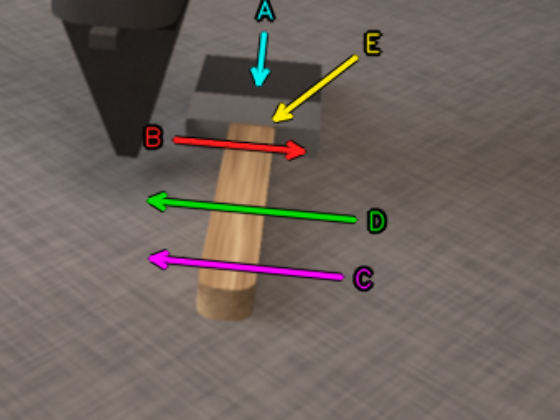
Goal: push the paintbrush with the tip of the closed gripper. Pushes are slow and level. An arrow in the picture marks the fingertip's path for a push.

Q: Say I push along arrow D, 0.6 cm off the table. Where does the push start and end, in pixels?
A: From (354, 219) to (150, 200)

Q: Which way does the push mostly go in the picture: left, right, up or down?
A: left

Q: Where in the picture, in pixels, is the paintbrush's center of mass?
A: (251, 137)

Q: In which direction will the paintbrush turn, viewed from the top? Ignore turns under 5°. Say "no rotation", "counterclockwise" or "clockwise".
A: clockwise
